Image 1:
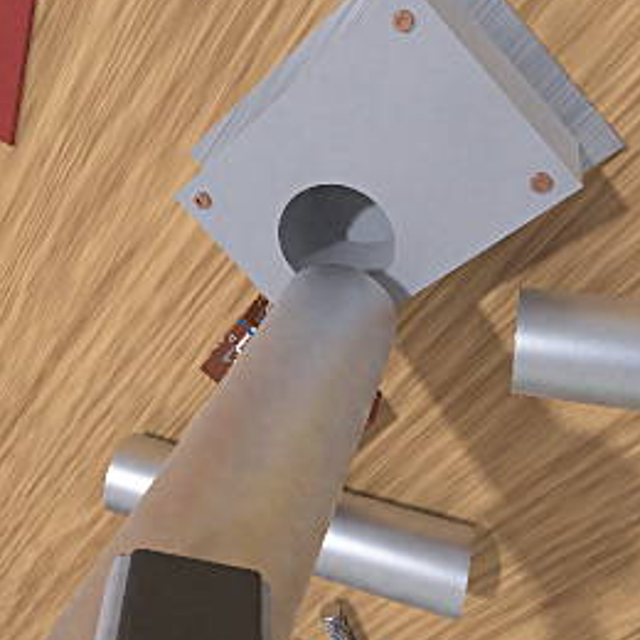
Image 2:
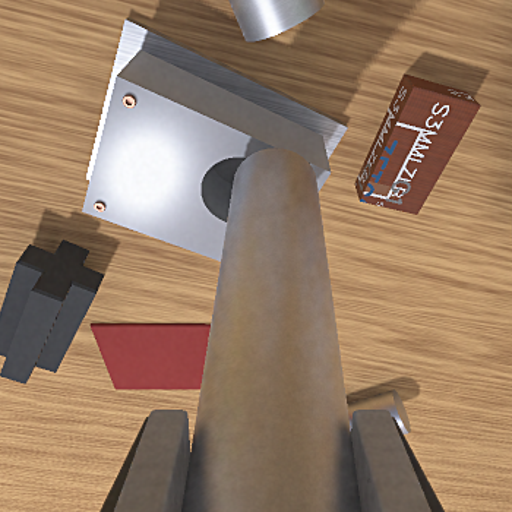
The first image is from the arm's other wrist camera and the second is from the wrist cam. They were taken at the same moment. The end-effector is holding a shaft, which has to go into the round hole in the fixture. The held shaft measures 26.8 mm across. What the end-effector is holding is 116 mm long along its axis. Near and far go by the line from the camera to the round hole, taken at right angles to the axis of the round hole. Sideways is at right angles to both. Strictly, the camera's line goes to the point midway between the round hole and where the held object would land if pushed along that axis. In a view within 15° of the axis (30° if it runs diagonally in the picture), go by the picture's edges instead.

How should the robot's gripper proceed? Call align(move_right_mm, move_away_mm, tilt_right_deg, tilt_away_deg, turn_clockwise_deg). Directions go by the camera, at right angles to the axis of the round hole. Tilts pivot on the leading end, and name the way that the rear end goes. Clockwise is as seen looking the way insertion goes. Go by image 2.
align(-11.6, 8.7, 1, -1, 0)
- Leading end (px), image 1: (338, 317)
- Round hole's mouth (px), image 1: (335, 240)
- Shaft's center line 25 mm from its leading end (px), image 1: (305, 381)
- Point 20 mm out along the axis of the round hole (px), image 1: (310, 281)
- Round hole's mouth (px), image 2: (239, 192)
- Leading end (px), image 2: (275, 186)
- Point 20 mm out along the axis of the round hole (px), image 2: (236, 226)
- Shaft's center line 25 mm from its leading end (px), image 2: (274, 233)
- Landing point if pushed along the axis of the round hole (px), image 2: (274, 172)
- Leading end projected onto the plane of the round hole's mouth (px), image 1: (347, 296)

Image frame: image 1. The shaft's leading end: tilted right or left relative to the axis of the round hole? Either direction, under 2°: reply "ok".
ok
